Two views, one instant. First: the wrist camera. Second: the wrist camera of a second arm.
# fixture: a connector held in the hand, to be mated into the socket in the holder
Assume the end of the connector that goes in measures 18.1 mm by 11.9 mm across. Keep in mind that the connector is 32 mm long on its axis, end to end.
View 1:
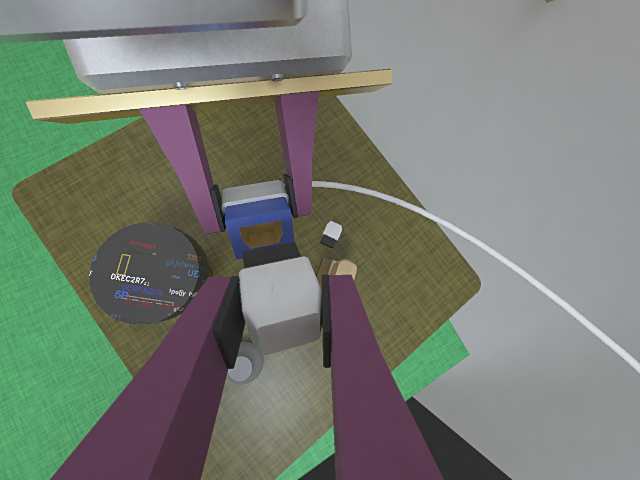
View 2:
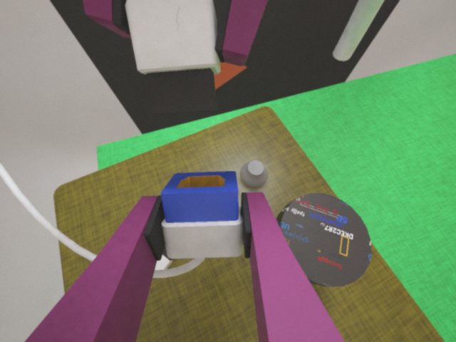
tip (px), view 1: (271, 259)
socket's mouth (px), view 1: (262, 235)
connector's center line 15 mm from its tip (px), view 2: (181, 58)
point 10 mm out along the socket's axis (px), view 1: (265, 248)
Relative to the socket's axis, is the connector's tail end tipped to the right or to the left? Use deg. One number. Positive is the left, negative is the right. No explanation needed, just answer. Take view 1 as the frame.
-1
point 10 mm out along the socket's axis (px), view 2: (200, 157)
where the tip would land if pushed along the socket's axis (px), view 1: (262, 219)
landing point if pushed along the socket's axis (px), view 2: (196, 189)
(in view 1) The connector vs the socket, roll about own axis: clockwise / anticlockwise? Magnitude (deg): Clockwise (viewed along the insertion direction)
2 degrees clockwise
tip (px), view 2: (188, 111)
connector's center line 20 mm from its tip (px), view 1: (281, 301)
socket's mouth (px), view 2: (202, 181)
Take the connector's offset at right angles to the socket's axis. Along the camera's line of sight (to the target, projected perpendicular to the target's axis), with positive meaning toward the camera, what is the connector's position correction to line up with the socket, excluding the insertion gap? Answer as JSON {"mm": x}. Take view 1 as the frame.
{"mm": -8.3}
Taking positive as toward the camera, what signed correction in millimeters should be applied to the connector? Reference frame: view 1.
-8.3 mm
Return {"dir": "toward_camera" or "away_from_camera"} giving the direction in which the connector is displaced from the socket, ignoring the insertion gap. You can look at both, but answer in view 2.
{"dir": "toward_camera"}
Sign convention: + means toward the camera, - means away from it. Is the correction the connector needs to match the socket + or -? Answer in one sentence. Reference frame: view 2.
The correction is -.
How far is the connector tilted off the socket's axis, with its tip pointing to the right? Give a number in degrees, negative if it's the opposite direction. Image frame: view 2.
1
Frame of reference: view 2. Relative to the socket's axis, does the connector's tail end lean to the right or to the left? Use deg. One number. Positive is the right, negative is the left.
-1
